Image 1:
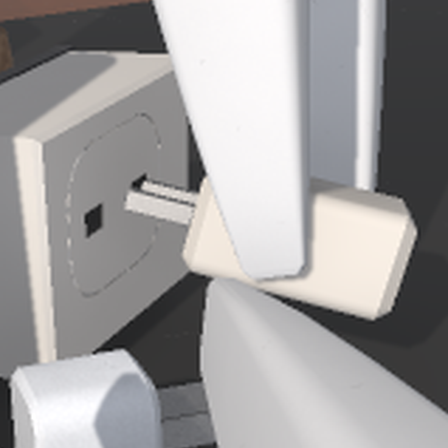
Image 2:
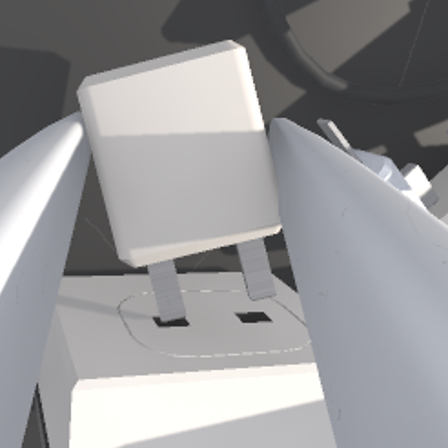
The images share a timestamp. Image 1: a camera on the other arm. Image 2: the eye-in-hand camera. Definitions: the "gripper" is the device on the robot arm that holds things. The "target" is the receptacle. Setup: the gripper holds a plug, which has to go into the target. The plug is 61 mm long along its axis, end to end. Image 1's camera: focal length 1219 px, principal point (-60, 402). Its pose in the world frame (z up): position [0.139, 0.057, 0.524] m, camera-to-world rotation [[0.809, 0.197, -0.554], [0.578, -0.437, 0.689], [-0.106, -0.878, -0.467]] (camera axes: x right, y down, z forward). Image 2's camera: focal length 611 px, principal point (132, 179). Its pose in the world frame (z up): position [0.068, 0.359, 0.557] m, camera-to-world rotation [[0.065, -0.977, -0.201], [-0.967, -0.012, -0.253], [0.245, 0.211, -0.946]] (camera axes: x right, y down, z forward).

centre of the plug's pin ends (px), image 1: (134, 192)
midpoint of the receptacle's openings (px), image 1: (117, 204)
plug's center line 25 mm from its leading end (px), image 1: (240, 219)
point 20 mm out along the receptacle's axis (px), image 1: (195, 214)
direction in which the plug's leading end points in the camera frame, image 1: [-0.93, -0.28, 0.23]
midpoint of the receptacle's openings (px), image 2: (212, 319)
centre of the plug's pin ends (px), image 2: (218, 307)
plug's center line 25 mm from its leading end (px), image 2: (193, 208)
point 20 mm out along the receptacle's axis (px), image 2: (220, 242)
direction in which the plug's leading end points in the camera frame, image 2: [0.24, 0.97, 0.03]
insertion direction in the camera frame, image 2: [-0.06, 0.98, 0.20]
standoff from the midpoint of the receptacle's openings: 4.6 mm
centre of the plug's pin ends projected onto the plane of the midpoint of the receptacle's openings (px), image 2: (216, 325)
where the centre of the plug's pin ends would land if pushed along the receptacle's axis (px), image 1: (117, 190)
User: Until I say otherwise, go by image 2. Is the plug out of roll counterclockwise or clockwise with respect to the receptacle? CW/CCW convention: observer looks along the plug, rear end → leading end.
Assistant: clockwise
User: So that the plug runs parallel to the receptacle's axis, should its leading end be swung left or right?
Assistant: left
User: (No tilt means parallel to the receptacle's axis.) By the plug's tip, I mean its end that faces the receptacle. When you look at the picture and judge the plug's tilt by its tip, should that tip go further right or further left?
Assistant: The tip should go further left.
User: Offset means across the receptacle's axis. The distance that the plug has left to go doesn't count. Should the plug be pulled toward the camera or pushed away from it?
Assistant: pushed
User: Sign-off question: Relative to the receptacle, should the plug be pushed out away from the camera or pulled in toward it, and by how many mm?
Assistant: Out away from the camera, 3.2 mm
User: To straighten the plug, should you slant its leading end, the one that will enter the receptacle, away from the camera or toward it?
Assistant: away
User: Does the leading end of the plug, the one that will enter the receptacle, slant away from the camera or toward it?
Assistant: toward
